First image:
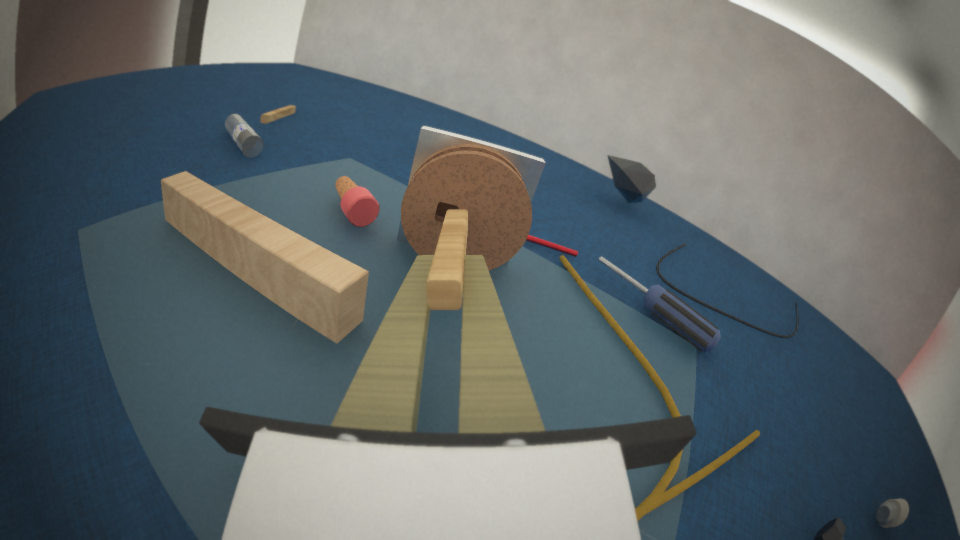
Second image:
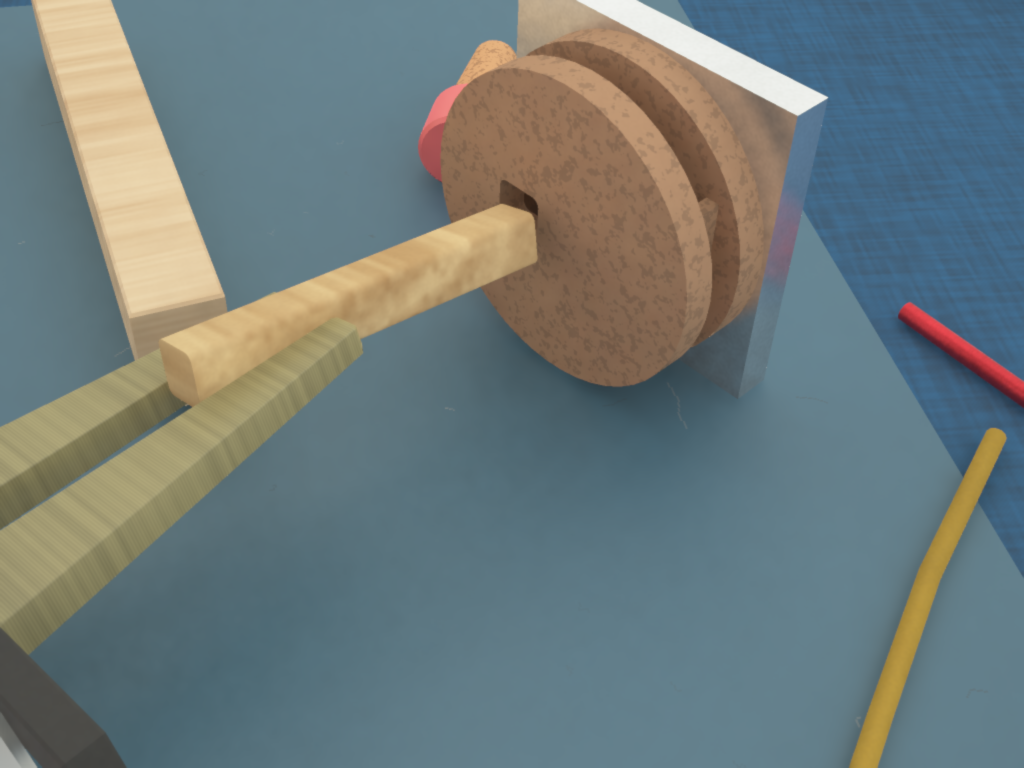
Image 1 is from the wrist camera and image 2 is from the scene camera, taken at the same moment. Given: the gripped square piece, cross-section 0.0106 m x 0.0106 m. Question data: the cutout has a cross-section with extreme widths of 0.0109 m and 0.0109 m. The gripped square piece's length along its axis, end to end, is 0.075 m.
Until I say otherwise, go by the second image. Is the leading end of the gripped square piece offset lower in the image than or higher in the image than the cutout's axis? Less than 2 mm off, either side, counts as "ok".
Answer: Lower

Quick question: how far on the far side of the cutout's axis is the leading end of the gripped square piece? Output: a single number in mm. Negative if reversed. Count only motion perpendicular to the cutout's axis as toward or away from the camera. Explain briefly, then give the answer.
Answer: The second image: leading end at (517, 233), cutout at (518, 211)
The first image: leading end at (457, 219), cutout at (446, 213)
Let g be the gap along the axis, d the offset away from the second image's camera, and s the offset downward in the second image
s ≈ 3.7 mm
In the second image it looks 2.2 mm out along the axis: 0.82 g + 0.57 d = 2.2
In the first image it looks 5.8 mm across the axis (right is positive): -0.73 d + 0.68 s = 5.8
Solving: g = 5.8 mm, d = -4.5 mm
Answer: -4.5

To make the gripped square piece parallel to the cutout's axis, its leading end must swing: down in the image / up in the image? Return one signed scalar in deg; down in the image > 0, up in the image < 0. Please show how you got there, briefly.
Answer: Leading end at (517, 233)
50 mm back along its center line: (306, 321)
If it were straight, that would be at (313, 349)
The difference has a component of 27.6 px up in the image
At about 5.73 px/mm, that's 27.6 / 5.73 = 4.8 mm
Its tail end leans asin(4.8 / 50) = 6° that way, so its leading end points down in the image
Answer: -6

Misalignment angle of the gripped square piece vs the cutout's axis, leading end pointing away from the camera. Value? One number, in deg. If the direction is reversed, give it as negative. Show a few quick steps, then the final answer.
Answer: If it were straight, the gripped square piece would be seen about 56° from end-on
It's seen about 53° from end-on
Its tail end leans 56 - 53 = 3° towards the camera, so its leading end points away from the camera
Answer: 3

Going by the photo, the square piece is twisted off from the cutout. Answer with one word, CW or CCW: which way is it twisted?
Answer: CCW

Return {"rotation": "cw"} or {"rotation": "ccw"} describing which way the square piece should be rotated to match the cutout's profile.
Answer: {"rotation": "cw"}

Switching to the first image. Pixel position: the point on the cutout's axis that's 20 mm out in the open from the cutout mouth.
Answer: (443, 230)

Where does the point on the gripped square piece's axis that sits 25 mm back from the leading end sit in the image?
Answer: (454, 237)

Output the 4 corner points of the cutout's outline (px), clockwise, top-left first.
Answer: (438, 201), (459, 206), (454, 225), (433, 220)

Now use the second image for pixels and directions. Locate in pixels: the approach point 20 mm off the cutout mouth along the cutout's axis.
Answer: (443, 252)

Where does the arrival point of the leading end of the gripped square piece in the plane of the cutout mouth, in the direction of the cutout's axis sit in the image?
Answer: (538, 221)

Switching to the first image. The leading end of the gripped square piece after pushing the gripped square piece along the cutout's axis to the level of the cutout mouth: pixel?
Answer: (457, 214)
